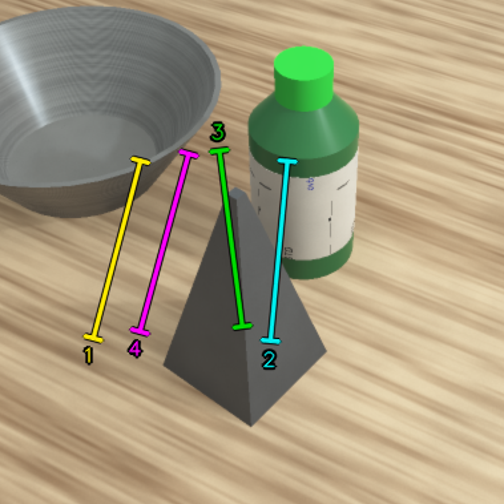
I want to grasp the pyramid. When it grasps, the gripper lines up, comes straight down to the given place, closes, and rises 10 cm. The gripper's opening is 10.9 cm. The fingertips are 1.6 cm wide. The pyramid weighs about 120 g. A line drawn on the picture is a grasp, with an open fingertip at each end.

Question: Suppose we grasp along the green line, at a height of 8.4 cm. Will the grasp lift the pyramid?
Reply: Yes
